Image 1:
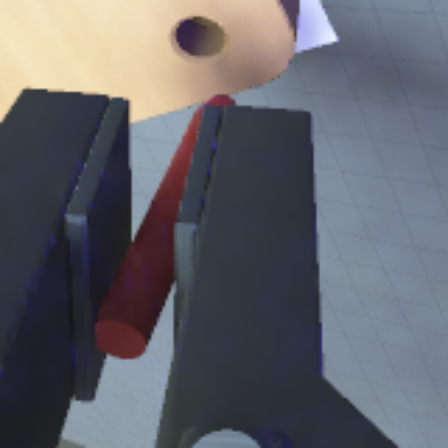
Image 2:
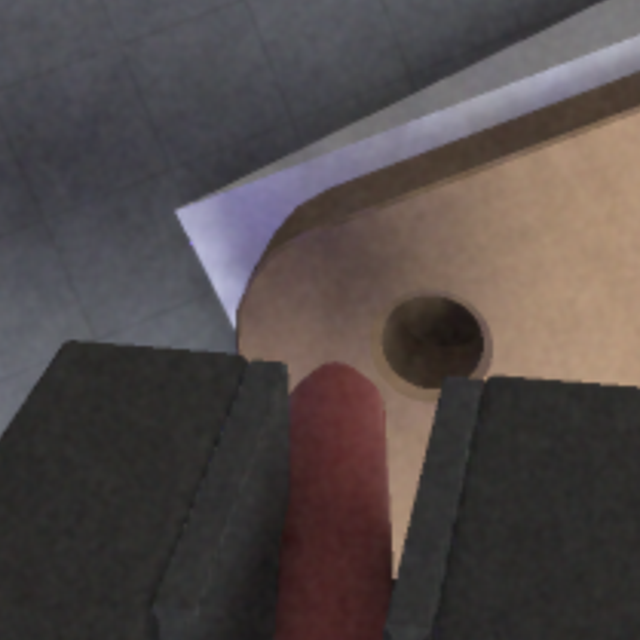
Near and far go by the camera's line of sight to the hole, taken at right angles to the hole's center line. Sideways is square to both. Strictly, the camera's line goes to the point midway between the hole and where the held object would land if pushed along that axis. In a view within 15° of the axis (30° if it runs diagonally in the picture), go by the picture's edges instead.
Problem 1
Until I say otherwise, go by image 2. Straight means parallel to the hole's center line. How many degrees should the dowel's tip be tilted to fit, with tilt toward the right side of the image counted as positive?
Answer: 9°
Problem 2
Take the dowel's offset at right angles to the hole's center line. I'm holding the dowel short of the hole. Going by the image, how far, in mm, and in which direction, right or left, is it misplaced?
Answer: 4.6 mm, left
